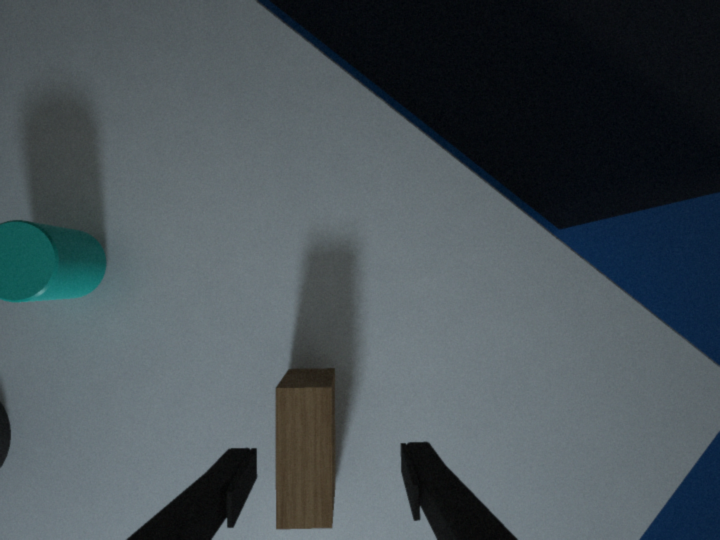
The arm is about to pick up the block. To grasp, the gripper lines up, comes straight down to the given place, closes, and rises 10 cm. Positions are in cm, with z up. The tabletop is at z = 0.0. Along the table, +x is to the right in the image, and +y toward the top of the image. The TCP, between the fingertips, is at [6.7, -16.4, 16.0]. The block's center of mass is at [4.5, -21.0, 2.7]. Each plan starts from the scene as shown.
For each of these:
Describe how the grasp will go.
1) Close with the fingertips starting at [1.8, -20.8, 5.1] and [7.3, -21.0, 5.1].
It's held firmly, and lifts cleanly.
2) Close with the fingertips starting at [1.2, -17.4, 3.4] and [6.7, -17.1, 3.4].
It's held firmly, and lifts cleanly.
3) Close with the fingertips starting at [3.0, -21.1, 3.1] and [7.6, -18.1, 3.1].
A finger hits the block on the way in.
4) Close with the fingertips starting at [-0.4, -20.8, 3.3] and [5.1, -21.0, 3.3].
A finger hits the block on the way in.
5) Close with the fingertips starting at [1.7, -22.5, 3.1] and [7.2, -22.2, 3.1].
It's held firmly, and lifts cleanly.
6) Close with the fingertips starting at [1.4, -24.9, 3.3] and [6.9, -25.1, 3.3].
It's held firmly, and lifts cleanly.
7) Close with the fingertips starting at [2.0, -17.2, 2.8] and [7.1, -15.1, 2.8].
It slips out as the fingers close.
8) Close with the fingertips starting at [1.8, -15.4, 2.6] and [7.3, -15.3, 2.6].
The fingers miss it, and close on air.
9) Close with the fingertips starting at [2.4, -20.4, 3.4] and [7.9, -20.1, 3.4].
It's held firmly, and lifts cleanly.
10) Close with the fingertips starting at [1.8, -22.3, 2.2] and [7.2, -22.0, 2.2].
It's held firmly, and lifts cleanly.
